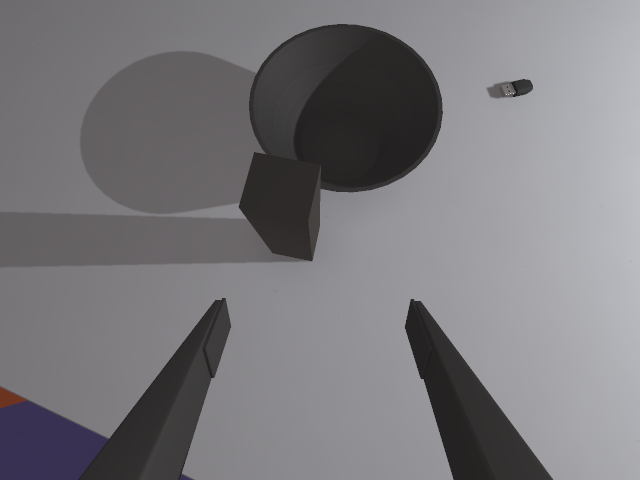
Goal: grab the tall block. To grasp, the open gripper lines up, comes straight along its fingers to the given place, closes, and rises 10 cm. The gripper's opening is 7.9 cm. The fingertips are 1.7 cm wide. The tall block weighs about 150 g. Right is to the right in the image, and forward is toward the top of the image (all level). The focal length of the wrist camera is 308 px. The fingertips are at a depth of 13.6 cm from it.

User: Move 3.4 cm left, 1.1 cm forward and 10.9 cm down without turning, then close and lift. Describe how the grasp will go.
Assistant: The fingers miss it, and close on air.

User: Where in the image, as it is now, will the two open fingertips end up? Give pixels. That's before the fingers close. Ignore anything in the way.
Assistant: (225, 299) and (325, 300)

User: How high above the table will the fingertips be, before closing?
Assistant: 3.4 cm

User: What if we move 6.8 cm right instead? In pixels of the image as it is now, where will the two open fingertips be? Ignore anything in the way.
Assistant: (381, 312) and (559, 313)

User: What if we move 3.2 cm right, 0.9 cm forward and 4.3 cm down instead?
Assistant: (305, 296) and (440, 297)
